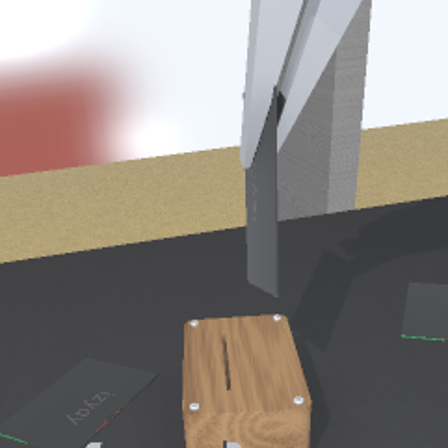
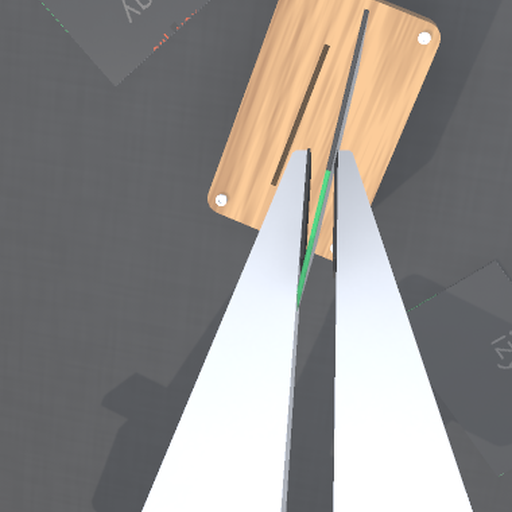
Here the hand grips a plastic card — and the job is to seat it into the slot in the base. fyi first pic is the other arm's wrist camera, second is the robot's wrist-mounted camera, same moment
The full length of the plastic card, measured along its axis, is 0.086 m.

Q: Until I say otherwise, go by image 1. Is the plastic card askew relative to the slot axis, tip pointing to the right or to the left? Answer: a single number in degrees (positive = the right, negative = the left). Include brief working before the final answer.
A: Tip at (261, 288)
50 mm back along its center line: (259, 173)
If it were straight, that would be at (261, 176)
The difference has a component of 0.5 px to the left
At about 2.36 px/mm, that's 0.5 / 2.36 = 0.2 mm
Its tail end leans asin(0.2 / 50) = 0° that way
Answer: 0
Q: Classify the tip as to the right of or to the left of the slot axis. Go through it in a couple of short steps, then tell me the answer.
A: Tip at (261, 288), slot at (226, 360)
Gap along the axis ≈ 35.7 mm
Pushed straight in, it lands at (262, 355)
Its miss has a component of 36.0 px to the right
Scale that way ≈ 2.01 px/mm
Offset = 36.0 / 2.01 = 17.9 mm
Answer: right
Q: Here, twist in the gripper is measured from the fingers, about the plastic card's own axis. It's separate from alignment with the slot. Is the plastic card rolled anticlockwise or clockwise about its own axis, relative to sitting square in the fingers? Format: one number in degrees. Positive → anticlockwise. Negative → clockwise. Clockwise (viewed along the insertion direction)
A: -13
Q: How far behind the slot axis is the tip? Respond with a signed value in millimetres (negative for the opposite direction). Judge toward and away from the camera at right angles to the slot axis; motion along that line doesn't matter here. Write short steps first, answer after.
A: Image 1: tip at (261, 288), slot at (226, 360)
Image 2: tip at (336, 155), slot at (299, 116)
Let g be the gap along the axis, d the offset away from image 1's camera, and s the offset to the right in image 1
s ≈ 17.9 mm
In image 1 it looks 32.3 mm out along the axis: 0.87 g + 0.5 d - 0.02 s = 32.3
In image 2 it looks 1.1 mm out along the axis: 0.26 g - 0.92 d - 0.29 s = 1.1
Solving: g = 35.7 mm, d = 3.2 mm
Answer: 3.2
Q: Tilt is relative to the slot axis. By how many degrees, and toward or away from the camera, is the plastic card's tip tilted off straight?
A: 15 degrees, toward the camera.
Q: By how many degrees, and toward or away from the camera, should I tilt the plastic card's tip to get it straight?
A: 15 degrees, away from the camera.
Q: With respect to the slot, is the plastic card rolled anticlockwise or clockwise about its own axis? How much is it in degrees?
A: anticlockwise, 9°
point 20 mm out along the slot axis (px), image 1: (224, 323)
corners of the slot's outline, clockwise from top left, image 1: (221, 334), (225, 334), (231, 389), (226, 389)
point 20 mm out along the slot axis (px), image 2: (288, 128)
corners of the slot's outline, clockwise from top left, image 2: (324, 44), (329, 46), (276, 185), (270, 183)
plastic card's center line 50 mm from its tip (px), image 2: (333, 158)
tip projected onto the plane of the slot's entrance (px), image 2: (348, 130)
